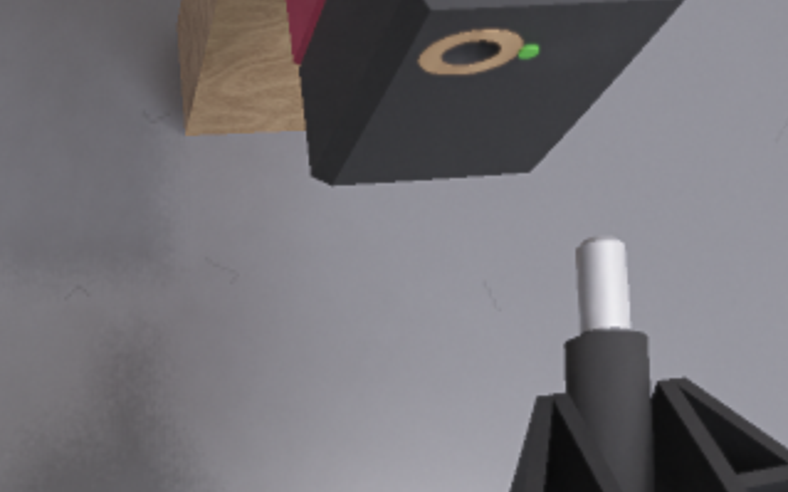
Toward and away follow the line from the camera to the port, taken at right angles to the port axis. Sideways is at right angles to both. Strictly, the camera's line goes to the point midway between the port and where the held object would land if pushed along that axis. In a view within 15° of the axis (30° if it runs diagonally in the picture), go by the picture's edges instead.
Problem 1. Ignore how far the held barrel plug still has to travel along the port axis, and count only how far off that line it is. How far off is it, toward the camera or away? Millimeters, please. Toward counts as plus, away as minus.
-26.9 mm

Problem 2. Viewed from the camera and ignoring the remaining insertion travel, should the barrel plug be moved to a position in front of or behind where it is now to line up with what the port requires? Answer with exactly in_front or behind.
in_front

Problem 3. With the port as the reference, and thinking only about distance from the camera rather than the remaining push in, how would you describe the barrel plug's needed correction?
Closer to the camera

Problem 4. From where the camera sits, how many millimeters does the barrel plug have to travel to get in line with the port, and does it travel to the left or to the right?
9.5 mm, to the left

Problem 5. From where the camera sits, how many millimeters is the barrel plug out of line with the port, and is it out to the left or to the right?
9.5 mm, to the right

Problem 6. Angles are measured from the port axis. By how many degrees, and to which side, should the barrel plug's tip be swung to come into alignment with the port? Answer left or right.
5.1 degrees, left

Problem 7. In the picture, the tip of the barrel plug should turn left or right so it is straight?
left

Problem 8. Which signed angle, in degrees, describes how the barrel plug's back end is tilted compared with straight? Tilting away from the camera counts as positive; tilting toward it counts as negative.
-4.3°

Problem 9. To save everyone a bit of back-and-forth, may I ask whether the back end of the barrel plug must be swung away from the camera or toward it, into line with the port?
Away

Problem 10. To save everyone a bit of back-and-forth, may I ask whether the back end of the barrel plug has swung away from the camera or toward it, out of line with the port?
Toward
